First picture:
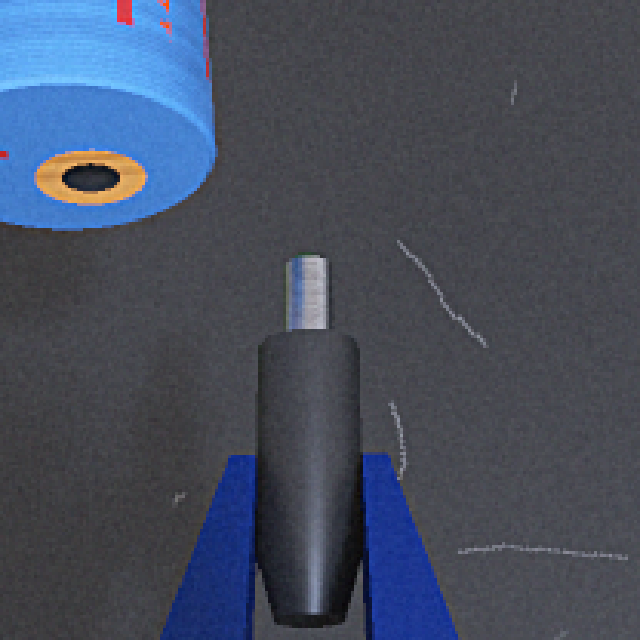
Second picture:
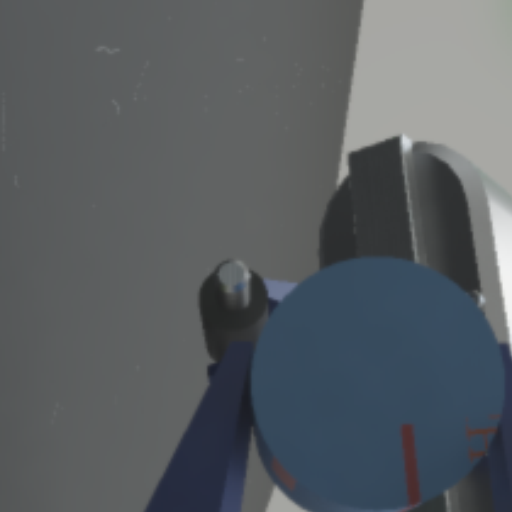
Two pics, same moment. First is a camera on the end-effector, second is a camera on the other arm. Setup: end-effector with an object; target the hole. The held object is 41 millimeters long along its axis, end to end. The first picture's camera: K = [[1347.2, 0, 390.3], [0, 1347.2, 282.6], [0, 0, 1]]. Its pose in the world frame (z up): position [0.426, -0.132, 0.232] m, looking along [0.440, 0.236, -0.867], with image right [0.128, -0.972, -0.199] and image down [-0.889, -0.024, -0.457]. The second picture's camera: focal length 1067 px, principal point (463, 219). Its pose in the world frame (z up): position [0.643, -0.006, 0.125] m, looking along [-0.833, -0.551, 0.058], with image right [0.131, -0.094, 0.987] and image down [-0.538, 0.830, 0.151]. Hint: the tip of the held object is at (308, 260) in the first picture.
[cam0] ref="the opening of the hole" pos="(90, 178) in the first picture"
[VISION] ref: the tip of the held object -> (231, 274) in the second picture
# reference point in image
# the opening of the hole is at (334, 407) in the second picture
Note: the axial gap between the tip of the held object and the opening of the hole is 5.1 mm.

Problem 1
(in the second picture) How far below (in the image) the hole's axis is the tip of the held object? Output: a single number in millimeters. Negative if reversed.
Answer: -21
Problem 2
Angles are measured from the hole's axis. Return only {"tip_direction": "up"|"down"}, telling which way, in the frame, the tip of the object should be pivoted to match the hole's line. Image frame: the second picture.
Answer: {"tip_direction": "down"}
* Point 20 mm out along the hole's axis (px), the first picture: (95, 351)
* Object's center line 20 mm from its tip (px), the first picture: (309, 425)
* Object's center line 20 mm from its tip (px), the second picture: (234, 315)
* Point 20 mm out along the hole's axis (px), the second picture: (326, 425)
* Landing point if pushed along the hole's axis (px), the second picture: (230, 264)
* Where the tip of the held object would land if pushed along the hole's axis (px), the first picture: (304, 221)
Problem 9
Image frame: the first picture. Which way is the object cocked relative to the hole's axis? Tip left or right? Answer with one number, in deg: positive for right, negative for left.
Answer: +5
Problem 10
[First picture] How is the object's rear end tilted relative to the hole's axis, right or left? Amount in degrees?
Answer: 5 degrees left
